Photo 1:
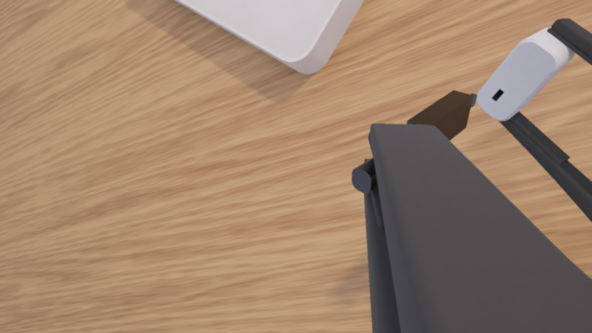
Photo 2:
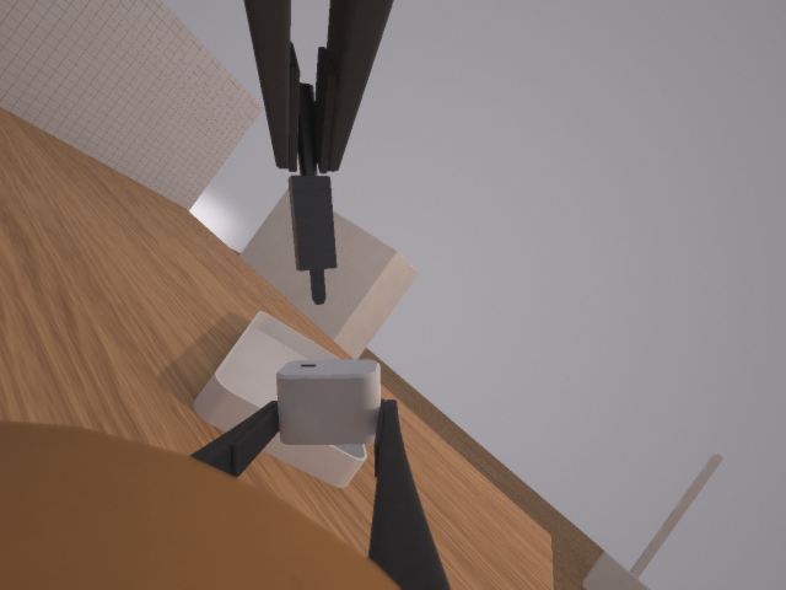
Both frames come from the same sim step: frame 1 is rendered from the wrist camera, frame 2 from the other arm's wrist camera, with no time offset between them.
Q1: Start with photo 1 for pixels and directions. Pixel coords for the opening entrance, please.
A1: (497,95)
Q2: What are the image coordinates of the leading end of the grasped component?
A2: (475,97)
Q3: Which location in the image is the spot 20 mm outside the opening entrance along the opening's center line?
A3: (472,113)
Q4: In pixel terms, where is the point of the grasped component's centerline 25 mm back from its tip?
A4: (435,126)
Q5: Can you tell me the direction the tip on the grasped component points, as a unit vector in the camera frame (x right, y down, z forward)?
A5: [0.70, -0.42, 0.58]
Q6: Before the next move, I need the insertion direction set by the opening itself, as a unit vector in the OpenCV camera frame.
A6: [0.70, -0.39, 0.60]
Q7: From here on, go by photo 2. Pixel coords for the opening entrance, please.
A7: (308,365)
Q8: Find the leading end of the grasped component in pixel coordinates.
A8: (319,304)
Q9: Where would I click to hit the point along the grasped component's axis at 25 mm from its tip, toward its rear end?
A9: (312,217)
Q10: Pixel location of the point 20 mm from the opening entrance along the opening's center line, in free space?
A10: (304,298)
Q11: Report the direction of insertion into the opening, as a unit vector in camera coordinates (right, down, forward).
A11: [0.01, 0.99, 0.14]
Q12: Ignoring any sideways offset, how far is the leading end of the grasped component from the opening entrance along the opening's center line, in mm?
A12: 17.7 mm
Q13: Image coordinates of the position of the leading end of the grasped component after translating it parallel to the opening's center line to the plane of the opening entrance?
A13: (322,362)
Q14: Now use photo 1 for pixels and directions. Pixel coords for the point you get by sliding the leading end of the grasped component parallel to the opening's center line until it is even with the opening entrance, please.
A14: (498,82)
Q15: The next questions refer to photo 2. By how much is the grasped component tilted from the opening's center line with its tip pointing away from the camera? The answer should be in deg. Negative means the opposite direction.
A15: 0
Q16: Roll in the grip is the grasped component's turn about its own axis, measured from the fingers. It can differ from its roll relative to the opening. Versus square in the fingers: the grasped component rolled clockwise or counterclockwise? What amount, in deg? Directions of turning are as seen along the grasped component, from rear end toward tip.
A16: 4° counterclockwise
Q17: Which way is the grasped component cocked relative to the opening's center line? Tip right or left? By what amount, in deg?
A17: 2° right
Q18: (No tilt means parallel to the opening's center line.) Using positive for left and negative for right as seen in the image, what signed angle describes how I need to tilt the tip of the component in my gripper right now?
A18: 2°
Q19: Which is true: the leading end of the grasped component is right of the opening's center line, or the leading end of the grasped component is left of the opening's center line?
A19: right
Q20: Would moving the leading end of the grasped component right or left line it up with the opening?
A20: left
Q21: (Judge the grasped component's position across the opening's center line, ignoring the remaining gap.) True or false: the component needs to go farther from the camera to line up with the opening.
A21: False
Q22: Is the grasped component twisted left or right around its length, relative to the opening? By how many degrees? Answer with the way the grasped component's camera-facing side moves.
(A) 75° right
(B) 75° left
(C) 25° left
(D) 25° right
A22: D
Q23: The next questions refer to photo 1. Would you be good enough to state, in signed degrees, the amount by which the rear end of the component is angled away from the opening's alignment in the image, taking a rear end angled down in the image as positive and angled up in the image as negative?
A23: +2°
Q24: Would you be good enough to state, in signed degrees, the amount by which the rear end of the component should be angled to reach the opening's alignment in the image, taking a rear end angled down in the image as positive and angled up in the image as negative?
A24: -2°
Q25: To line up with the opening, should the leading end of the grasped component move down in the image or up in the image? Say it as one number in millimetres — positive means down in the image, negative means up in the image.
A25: 4.3
